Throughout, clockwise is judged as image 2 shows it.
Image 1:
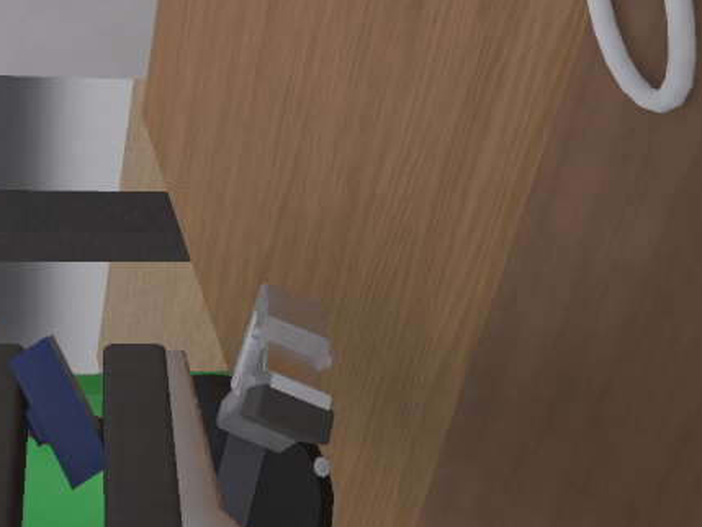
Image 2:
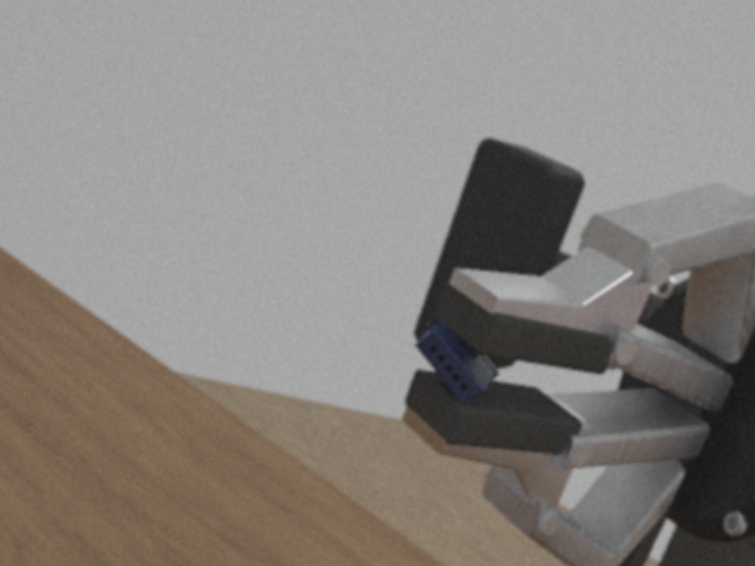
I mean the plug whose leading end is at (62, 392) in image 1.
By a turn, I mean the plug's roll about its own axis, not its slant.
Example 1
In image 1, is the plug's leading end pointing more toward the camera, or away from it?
away

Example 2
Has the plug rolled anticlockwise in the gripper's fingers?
no
